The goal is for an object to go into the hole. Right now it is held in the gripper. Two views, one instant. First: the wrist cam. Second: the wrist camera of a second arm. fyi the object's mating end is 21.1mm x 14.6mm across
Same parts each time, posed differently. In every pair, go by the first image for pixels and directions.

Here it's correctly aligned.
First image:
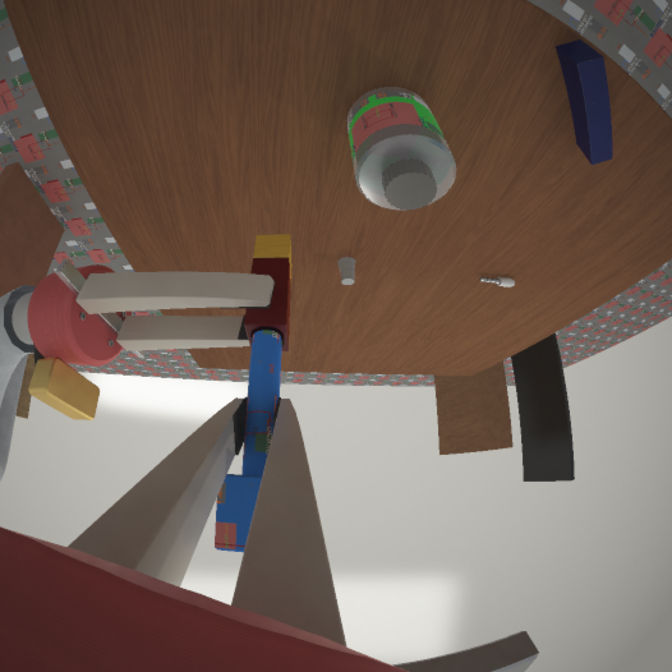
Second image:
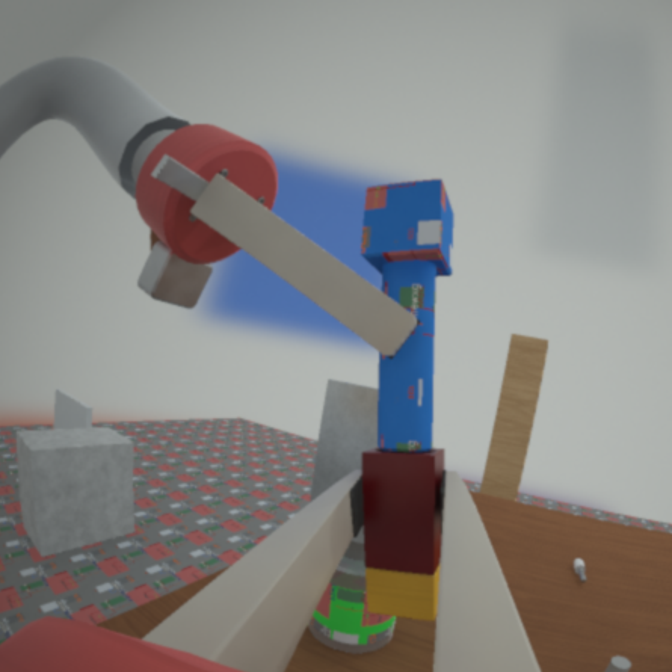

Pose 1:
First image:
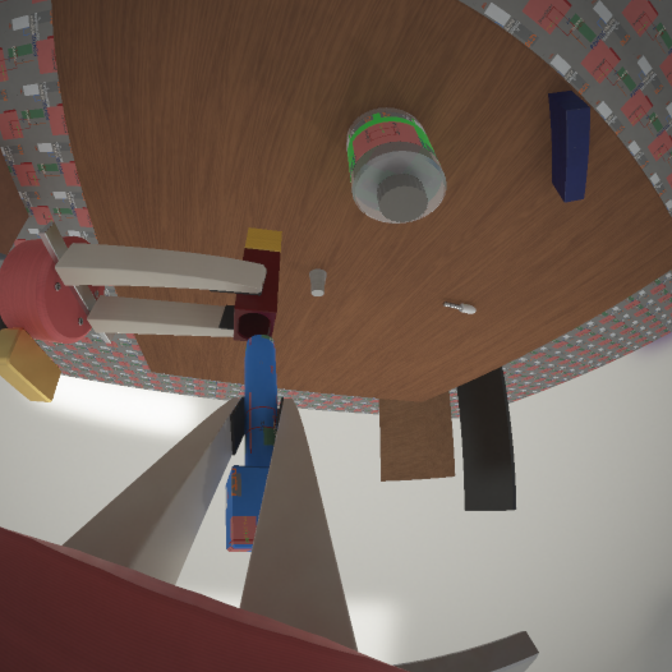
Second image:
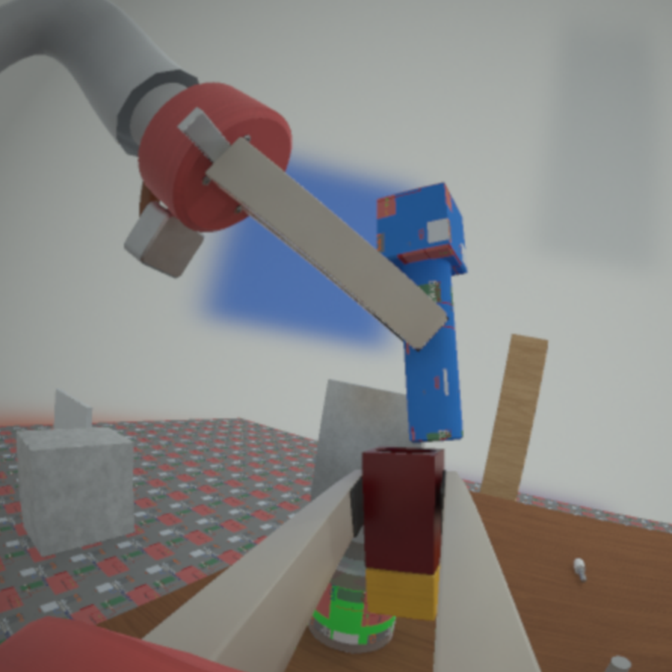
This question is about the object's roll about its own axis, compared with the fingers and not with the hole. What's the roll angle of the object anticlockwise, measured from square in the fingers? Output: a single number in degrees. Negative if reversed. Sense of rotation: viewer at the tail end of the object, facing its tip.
-16.9
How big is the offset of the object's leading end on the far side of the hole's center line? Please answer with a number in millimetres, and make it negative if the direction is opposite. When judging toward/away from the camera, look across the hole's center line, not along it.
11.4
